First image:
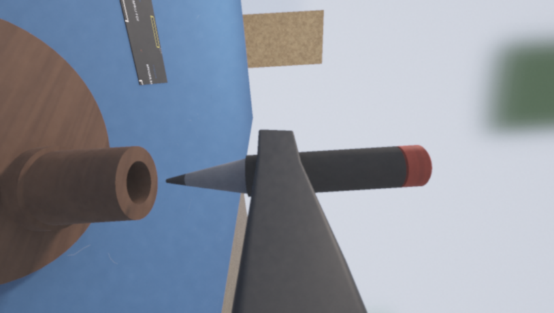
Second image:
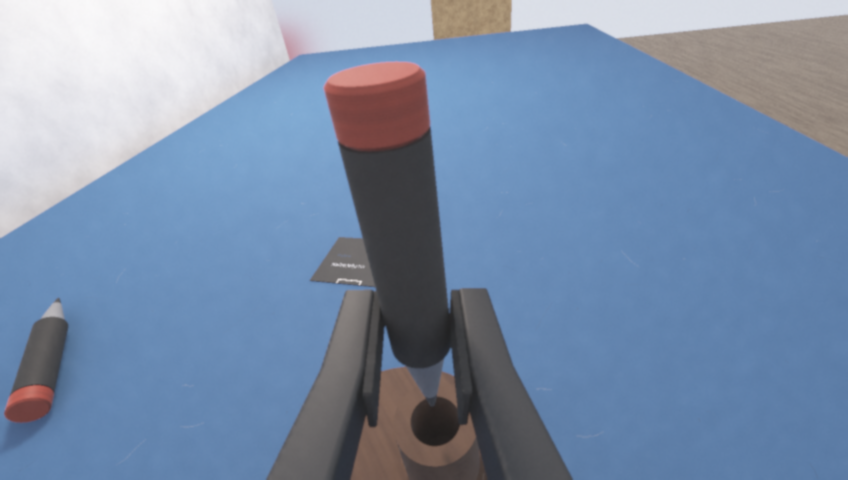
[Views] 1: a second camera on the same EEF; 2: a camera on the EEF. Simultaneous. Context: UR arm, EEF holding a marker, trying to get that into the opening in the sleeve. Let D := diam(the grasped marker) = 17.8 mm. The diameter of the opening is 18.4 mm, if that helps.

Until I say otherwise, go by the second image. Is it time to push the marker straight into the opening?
Yes. It's lined up and straight, so slide it straight in.
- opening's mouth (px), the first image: [139, 182]
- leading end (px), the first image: [166, 180]
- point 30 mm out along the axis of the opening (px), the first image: [210, 178]
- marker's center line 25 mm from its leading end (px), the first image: [225, 177]
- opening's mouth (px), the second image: [435, 420]
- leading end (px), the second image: [432, 403]
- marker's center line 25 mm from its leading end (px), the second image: [424, 361]
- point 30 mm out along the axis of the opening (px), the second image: [426, 372]
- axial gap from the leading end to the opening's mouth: 11 mm
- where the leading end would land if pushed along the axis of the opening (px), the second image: [435, 420]
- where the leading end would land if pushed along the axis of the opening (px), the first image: [139, 182]
